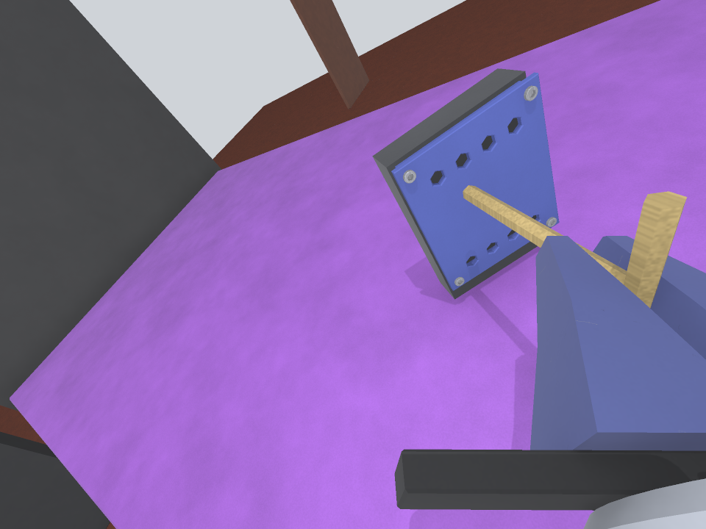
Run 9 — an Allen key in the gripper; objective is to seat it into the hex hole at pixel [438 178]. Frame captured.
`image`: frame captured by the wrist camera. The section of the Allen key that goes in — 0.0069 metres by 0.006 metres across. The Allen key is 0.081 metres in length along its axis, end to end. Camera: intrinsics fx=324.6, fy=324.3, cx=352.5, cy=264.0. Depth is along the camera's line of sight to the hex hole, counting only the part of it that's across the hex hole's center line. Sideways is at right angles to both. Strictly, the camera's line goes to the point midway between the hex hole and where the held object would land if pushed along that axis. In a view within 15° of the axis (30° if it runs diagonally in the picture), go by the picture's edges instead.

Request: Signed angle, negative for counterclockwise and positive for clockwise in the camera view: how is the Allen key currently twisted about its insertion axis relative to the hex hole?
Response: 12°
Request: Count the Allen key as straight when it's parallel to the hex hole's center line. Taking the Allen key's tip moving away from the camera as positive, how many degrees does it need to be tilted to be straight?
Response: -2°
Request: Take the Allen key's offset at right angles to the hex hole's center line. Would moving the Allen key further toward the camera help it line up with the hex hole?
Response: Yes
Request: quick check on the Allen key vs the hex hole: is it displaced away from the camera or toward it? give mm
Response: away from the camera, 9 mm
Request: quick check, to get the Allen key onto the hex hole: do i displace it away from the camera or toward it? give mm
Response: toward the camera, 9 mm
